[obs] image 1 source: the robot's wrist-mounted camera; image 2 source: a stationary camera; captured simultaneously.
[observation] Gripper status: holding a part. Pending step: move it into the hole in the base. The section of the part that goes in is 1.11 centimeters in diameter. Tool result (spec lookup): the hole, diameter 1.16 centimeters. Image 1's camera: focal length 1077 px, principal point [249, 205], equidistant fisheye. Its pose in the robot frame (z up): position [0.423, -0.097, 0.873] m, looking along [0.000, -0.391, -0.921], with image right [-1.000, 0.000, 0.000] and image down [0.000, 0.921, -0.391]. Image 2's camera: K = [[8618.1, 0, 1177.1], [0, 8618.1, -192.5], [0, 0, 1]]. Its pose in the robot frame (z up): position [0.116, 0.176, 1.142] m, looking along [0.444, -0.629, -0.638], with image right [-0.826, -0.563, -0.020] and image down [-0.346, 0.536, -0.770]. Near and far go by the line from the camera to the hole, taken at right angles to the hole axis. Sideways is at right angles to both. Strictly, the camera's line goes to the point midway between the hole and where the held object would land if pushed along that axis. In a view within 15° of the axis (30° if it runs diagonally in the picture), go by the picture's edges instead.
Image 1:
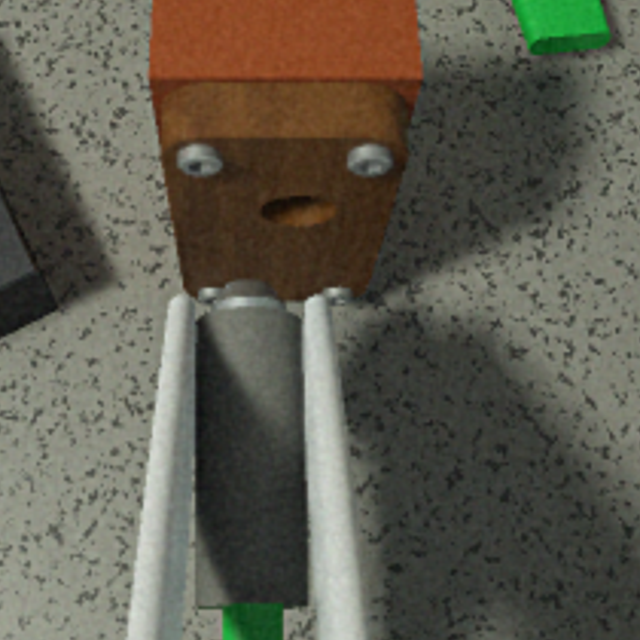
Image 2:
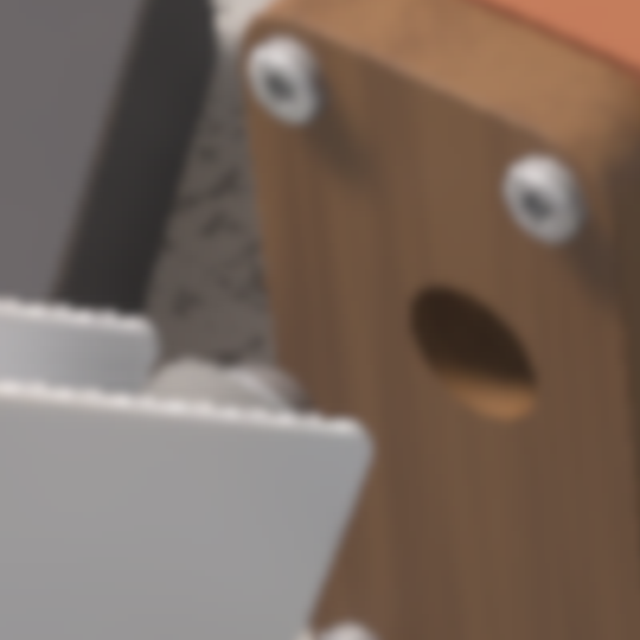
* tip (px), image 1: [248, 287]
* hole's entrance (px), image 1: [298, 211]
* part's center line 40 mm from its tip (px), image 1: [252, 564]
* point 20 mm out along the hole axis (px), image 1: [300, 340]
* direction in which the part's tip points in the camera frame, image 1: [-0.01, -0.91, 0.41]
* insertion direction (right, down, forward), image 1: [0.00, -0.92, 0.39]
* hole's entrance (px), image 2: [472, 351]
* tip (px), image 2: [283, 408]
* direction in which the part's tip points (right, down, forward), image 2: [0.55, -0.52, 0.65]
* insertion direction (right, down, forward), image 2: [0.56, -0.54, 0.63]
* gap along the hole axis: 12 mm
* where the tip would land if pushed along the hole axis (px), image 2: [389, 310]
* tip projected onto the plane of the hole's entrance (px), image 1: [248, 211]

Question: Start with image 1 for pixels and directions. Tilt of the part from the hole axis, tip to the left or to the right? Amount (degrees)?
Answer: left, 1°
